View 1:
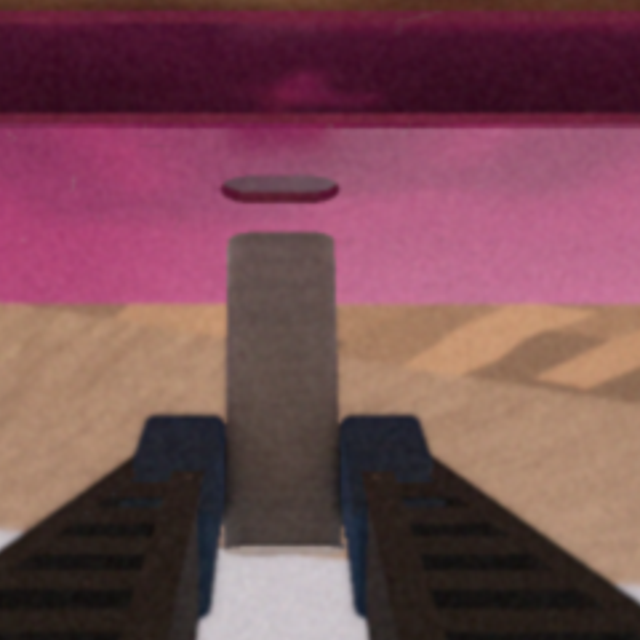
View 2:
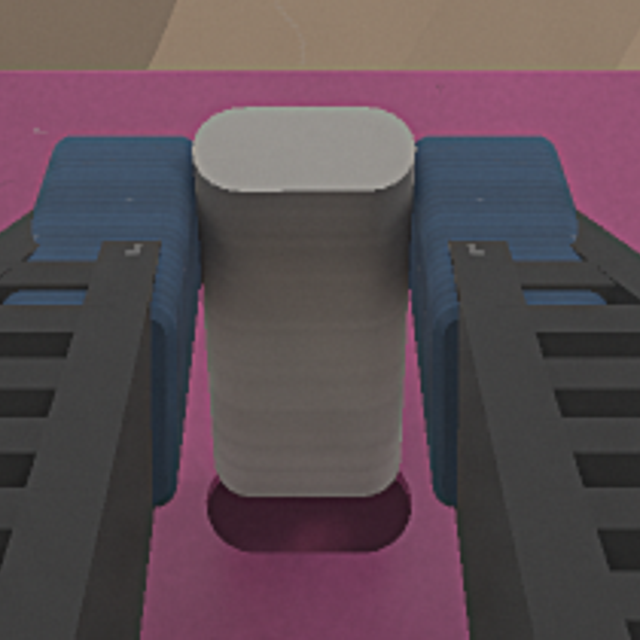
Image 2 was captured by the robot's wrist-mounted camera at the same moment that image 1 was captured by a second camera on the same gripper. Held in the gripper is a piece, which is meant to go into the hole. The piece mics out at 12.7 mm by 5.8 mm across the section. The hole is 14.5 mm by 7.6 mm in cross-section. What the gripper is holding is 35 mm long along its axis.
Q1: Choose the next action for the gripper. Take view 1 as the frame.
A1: It's lined up and straight, so push it straight in.
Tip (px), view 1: (281, 242)
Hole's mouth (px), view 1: (280, 190)
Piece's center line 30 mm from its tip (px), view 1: (282, 498)
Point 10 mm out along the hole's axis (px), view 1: (279, 266)
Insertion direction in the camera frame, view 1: [0.00, -0.89, 0.45]
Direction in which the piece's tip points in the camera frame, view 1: [-0.01, -0.89, 0.45]
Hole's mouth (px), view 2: (309, 502)
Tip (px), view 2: (307, 457)
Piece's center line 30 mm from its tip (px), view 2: (304, 203)
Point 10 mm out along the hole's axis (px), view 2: (309, 430)
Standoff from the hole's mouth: 7.0 mm
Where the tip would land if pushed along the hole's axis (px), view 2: (307, 506)
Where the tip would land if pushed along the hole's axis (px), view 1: (281, 188)
